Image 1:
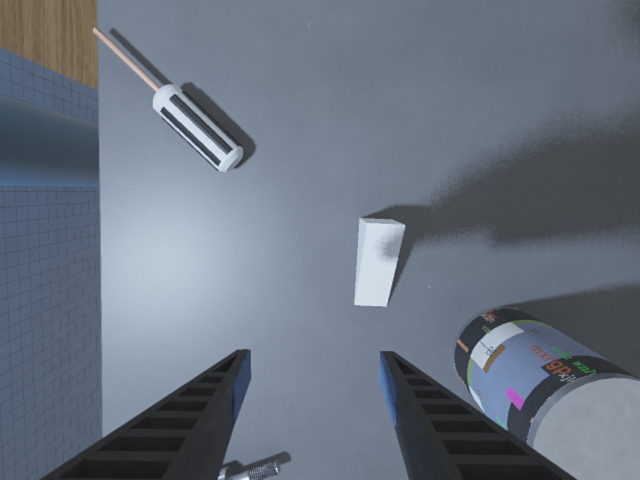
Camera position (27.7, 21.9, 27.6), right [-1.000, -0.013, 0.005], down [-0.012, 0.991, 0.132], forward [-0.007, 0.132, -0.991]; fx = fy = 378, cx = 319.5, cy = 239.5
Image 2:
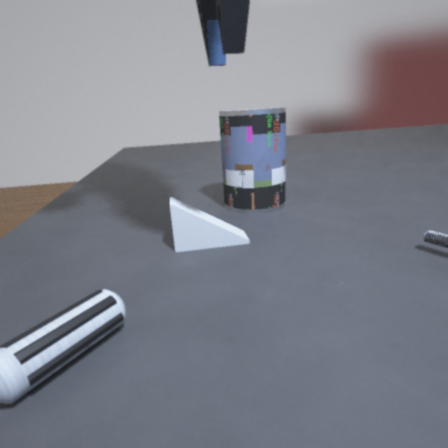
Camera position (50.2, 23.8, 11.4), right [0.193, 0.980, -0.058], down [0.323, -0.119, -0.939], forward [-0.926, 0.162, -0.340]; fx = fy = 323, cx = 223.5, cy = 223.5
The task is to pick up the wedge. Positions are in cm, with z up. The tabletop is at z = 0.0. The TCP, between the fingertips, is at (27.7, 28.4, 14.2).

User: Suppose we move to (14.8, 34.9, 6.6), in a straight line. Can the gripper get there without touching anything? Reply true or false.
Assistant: false

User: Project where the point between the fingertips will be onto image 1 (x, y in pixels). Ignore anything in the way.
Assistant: (530, 411)

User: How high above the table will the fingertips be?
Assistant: 6.6 cm

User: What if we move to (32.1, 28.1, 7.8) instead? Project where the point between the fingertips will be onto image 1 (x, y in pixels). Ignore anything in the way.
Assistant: (235, 304)

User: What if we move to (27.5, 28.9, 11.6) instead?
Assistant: (320, 347)
